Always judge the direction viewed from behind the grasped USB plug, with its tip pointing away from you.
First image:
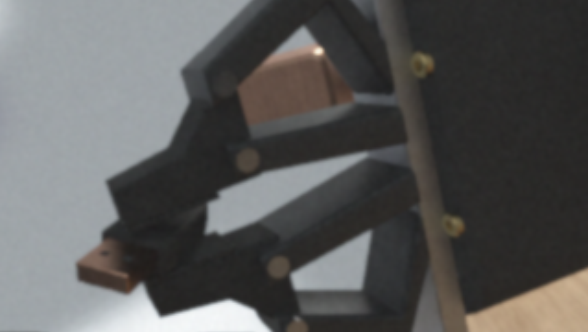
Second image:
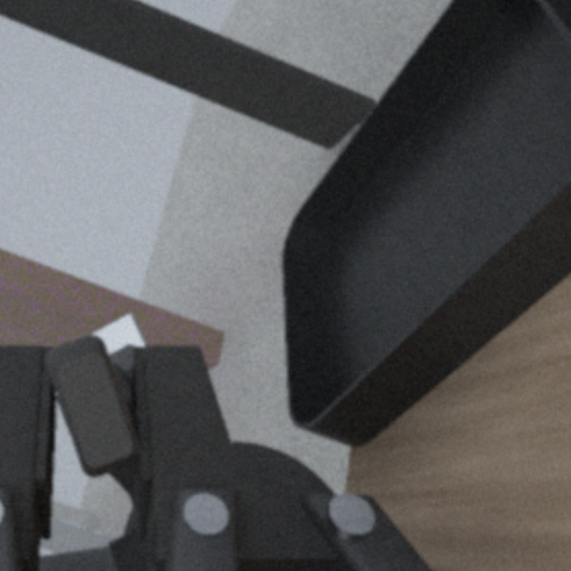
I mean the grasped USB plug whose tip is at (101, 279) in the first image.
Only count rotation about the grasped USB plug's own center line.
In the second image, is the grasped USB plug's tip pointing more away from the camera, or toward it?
away

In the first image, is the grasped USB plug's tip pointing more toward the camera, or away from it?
toward

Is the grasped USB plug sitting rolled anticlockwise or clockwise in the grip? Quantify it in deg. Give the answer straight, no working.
19° anticlockwise
